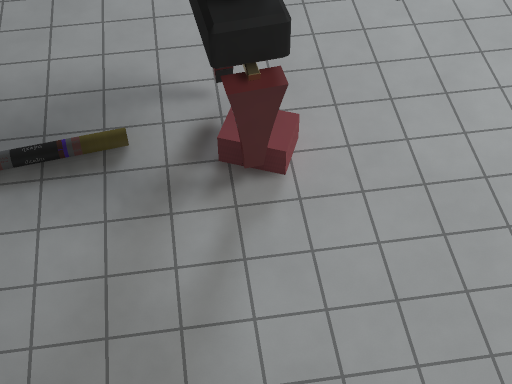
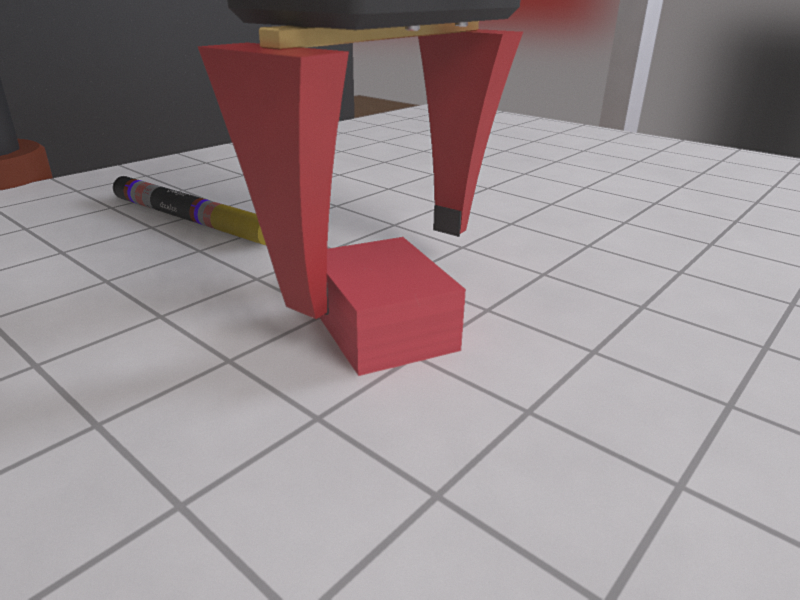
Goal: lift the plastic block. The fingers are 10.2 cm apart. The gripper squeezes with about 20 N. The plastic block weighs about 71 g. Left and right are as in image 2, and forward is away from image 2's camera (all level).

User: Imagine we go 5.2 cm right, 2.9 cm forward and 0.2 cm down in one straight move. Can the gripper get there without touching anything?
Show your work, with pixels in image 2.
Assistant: Path of the gripper's tip: (388, 266) to (490, 247)
Height above the table: 1.8 cm to 1.6 cm
After 0.6 cm, a finger hits the plastic block at (340, 287).
Answer: No.
